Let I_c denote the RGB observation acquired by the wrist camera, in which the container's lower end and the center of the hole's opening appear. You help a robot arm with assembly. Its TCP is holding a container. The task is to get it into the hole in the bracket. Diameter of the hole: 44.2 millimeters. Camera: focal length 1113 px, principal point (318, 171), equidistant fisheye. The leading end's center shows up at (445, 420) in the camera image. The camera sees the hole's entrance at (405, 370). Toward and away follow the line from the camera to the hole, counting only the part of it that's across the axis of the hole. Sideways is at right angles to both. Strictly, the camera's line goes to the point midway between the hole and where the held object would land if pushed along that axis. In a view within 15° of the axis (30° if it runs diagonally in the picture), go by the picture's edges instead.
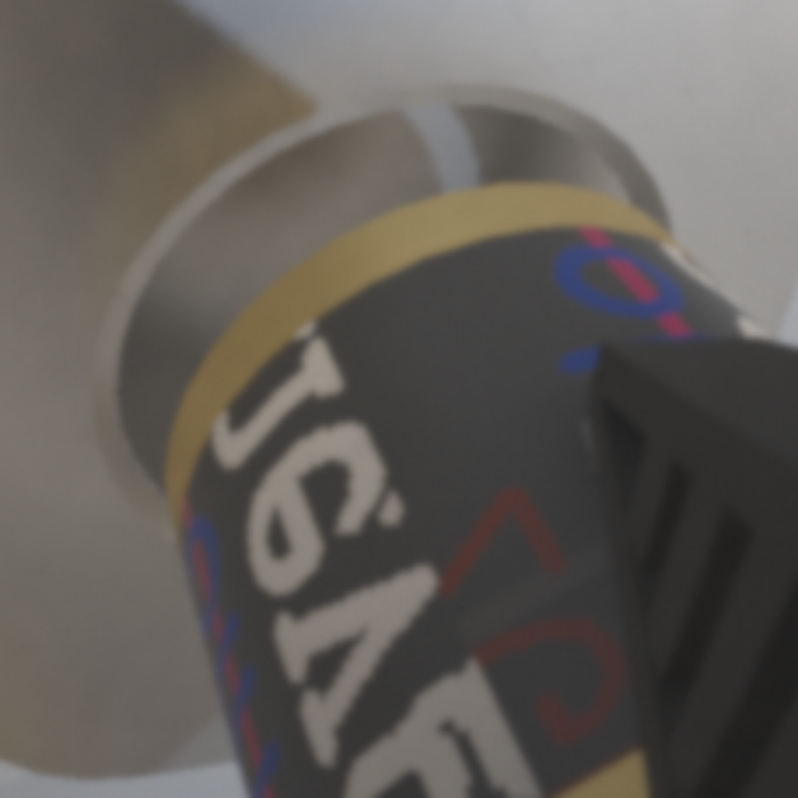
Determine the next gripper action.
It's lined up and straight, so push it straight in.
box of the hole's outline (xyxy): [120, 111, 653, 563]
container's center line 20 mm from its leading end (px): (562, 627)
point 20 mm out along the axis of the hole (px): (509, 557)
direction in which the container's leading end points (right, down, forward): [-0.28, -0.48, 0.83]
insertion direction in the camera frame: [-0.28, -0.48, 0.83]
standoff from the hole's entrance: 7 mm
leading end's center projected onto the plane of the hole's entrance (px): (415, 366)
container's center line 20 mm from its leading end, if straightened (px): (562, 627)
